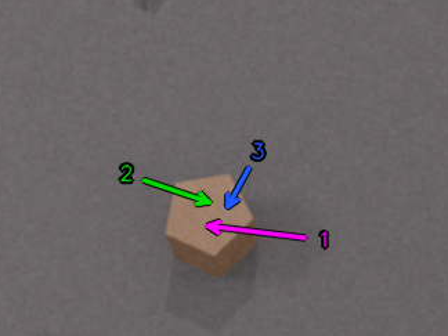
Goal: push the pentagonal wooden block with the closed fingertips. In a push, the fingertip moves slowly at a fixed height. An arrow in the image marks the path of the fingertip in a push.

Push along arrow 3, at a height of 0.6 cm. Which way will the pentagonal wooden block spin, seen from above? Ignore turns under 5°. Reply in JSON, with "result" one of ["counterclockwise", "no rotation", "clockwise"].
{"result": "no rotation"}
